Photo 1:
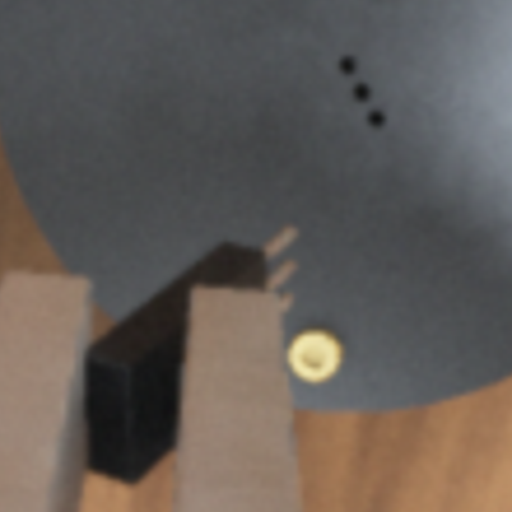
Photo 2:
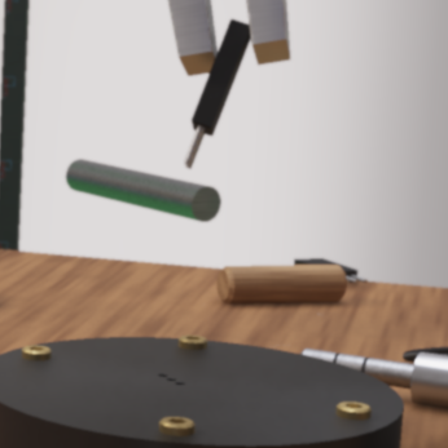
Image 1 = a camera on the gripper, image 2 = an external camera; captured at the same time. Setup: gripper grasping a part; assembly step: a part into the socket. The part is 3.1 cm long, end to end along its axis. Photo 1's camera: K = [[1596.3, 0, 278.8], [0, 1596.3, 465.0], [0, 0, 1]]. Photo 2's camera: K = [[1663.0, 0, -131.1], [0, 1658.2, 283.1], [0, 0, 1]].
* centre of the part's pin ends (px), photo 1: [288, 266]
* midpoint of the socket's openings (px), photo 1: [361, 92]
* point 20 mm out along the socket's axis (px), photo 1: [336, 112]
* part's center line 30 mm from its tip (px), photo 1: [115, 414]
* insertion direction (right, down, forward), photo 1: [0.18, -0.32, 0.93]
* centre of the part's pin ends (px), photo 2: [187, 165]
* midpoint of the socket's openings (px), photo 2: [171, 379]
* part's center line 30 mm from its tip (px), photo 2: [239, 33]
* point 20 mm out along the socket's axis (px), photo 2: [177, 286]
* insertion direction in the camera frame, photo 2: [-0.02, 0.98, 0.20]
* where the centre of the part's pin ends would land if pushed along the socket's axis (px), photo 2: [175, 366]
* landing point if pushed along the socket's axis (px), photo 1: [352, 189]
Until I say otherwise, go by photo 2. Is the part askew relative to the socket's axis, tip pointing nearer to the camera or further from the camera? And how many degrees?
nearer, 14°
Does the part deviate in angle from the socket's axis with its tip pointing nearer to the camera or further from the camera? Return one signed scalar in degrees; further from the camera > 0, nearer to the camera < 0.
-14
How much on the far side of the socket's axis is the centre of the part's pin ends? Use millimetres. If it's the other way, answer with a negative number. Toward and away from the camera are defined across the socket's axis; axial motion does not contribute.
+11
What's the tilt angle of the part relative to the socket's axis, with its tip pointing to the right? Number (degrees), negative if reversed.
-18
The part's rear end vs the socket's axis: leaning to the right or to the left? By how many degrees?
right, 18°
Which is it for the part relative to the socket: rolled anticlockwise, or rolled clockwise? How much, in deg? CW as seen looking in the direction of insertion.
clockwise, 37°
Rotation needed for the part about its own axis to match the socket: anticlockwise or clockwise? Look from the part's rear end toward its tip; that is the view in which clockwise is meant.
anticlockwise
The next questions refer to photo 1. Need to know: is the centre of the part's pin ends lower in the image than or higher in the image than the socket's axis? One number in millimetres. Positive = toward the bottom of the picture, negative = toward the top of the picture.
+11
